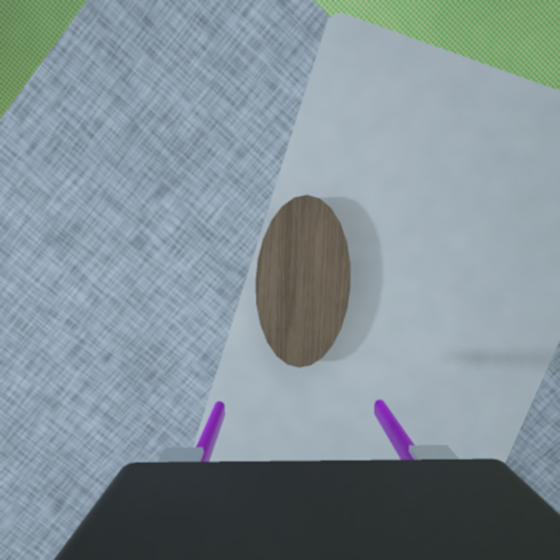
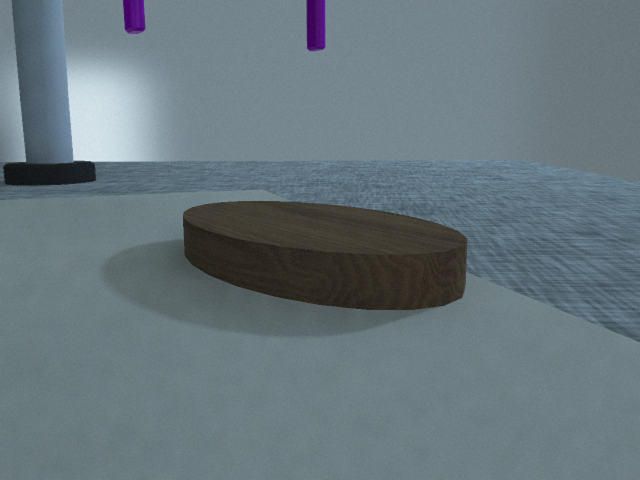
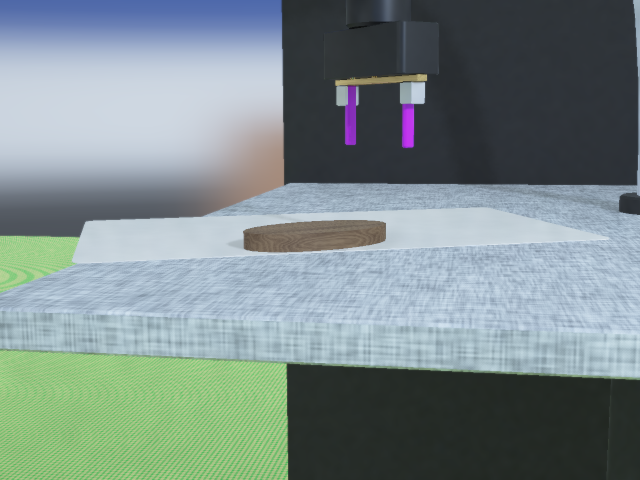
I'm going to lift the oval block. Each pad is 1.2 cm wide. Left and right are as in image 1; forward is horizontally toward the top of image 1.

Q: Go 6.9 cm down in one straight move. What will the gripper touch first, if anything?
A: Nothing
